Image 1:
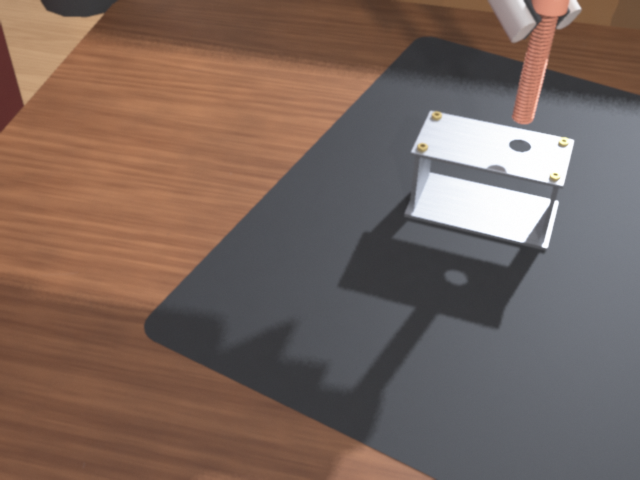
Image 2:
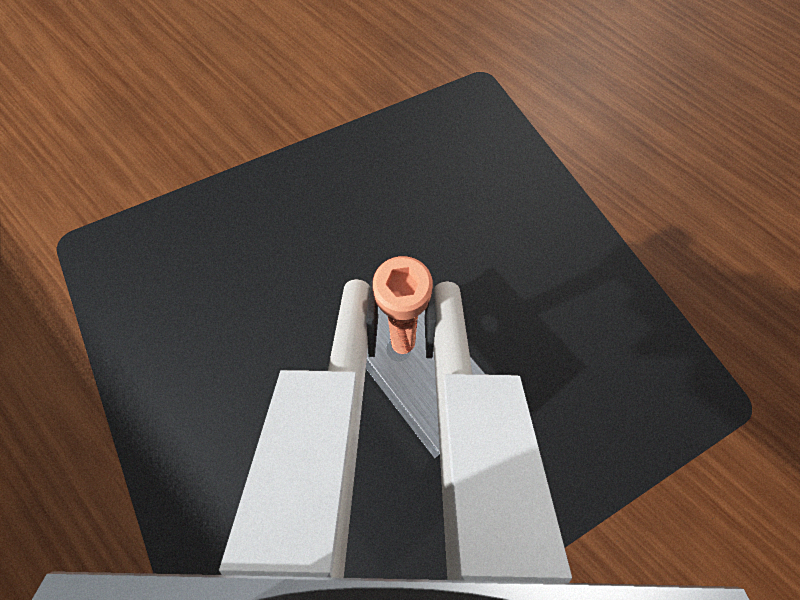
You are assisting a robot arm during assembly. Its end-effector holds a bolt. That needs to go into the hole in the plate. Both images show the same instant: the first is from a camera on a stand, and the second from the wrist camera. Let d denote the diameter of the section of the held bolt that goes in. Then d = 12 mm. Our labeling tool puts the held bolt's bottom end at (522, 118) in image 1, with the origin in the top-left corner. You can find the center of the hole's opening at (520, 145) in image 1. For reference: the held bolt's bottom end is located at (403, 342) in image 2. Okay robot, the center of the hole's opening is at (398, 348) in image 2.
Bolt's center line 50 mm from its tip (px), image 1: (541, 38)
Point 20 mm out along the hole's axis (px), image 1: (526, 117)
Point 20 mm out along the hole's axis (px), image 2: (400, 339)
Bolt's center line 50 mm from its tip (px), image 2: (402, 309)
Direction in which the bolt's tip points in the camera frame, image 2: [0.00, 0.33, 0.94]
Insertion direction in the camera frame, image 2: [-0.04, 0.34, 0.94]
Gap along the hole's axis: 19 mm
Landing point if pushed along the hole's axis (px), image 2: (401, 351)
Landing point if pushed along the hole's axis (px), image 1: (516, 145)
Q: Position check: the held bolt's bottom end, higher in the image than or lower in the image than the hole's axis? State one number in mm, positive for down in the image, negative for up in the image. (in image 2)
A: +1
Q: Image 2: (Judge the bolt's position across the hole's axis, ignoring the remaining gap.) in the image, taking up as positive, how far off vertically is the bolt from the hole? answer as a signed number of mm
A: -1 mm
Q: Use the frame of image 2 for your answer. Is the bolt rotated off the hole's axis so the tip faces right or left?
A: Right
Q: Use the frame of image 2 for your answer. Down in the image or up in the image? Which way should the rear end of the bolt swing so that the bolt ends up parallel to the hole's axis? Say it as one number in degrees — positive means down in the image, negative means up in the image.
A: 0
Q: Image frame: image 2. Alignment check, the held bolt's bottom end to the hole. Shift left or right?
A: Left
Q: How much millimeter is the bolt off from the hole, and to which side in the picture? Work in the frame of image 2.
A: 2 mm to the right
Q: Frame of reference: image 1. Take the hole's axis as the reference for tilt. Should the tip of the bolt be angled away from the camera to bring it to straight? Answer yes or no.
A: yes
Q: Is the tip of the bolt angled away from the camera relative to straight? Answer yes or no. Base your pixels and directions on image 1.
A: no
